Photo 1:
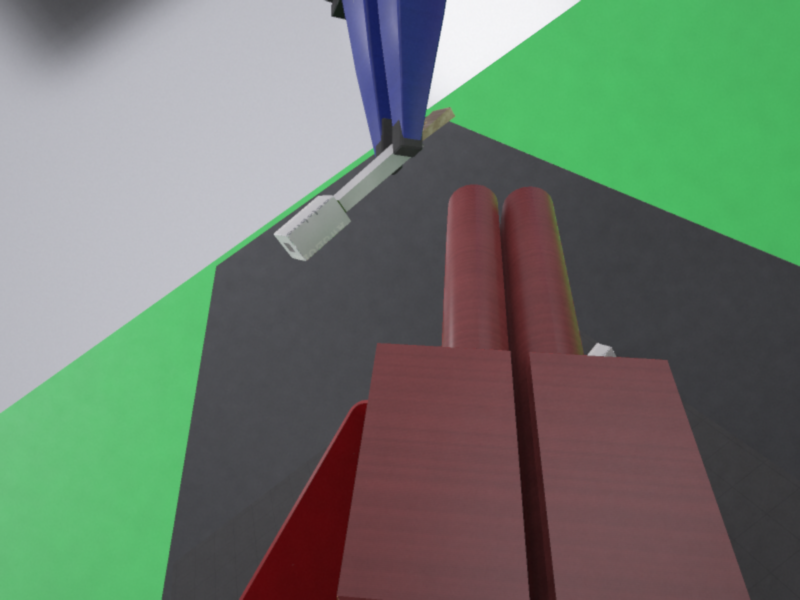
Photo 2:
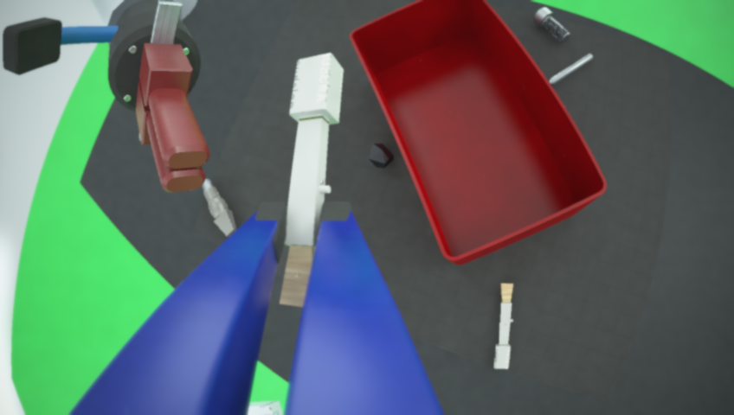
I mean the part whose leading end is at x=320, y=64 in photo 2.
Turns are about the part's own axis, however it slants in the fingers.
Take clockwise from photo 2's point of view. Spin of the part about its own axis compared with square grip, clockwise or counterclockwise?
counterclockwise
